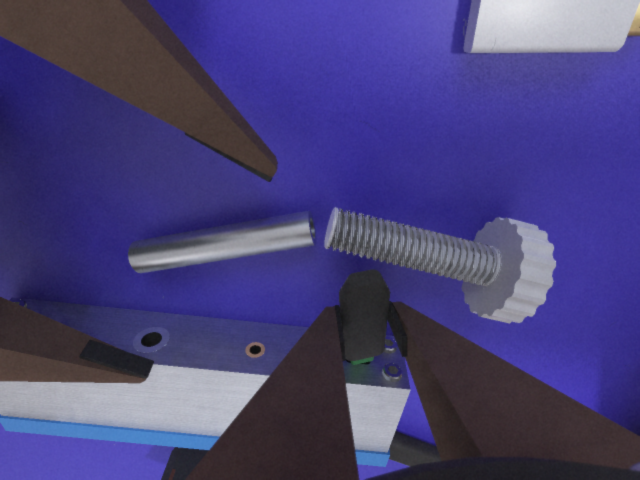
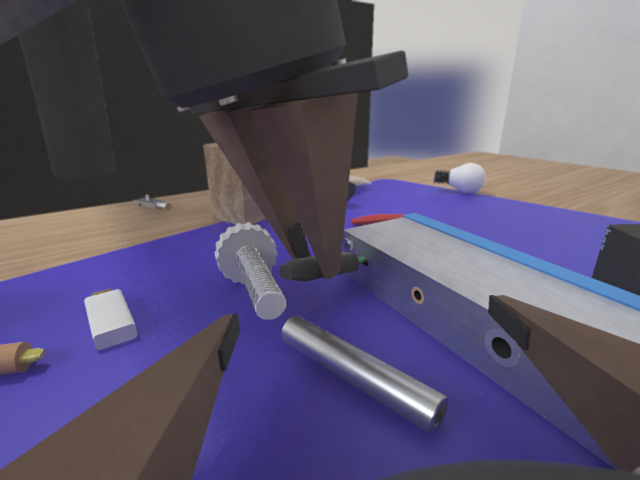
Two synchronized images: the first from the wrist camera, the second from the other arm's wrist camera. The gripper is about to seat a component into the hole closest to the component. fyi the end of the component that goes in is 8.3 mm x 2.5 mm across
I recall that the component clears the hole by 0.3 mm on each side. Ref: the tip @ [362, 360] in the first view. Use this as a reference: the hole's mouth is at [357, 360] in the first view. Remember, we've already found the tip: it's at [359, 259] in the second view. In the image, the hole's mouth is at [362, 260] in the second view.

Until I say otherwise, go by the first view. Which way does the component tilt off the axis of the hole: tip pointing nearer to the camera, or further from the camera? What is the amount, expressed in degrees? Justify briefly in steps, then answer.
If it were straight, the component would be seen about 41° from end-on
It's seen about 32° from end-on
Its tail end leans 41 - 32 = 9° nearer to the camera, so its tip points further from the camera
So: 9° further
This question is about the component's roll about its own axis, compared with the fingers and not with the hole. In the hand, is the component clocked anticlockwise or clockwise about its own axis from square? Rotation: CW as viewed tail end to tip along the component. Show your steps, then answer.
Across its tip, its midline runs from [350, 362] to [373, 357]
Square in the fingers, that would run from [350, 360] to [373, 359]
So it's rolled about 10° anticlockwise
So: anticlockwise
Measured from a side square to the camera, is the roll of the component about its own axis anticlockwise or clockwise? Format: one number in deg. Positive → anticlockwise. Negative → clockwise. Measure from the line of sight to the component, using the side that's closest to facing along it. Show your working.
Across its tip, its midline runs from [350, 362] to [373, 357]
Square to the camera, that would run from [350, 359] to [374, 361]
So it's rolled about 19° anticlockwise
So: 19
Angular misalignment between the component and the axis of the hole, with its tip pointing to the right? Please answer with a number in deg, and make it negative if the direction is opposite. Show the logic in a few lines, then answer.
Tip at [362, 360]
30 mm back along its center line: [364, 303]
If it were straight, that would be at [377, 293]
The difference has a component of 11.1 px to the left
At about 3.41 px/mm, that's 11.1 / 3.41 = 3.3 mm
Its tail end leans asin(3.3 / 30) = 6° that way, so its tip points to the right
So: 6
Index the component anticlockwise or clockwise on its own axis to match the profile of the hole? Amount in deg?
15° clockwise
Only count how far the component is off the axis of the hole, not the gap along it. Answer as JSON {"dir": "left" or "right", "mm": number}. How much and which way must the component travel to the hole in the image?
{"dir": "left", "mm": 1.4}
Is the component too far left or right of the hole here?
right
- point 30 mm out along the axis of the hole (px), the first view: [373, 294]
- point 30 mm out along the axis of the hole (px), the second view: [305, 276]
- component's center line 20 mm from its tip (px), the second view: [326, 265]
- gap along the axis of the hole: 0.8 mm
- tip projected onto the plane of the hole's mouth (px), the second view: [361, 258]
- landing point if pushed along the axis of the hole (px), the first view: [361, 361]
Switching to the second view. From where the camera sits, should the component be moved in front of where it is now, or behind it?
in front
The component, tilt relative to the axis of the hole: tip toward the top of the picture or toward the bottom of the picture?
down
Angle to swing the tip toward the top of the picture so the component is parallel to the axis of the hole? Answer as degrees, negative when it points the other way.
3
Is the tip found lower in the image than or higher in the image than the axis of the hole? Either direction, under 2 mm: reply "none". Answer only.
none
